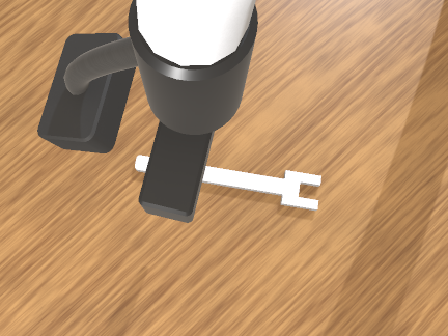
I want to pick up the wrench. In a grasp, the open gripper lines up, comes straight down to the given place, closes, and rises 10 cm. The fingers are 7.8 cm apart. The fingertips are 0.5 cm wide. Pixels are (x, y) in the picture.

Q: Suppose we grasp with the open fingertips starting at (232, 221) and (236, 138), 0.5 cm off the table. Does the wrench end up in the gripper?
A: Yes.
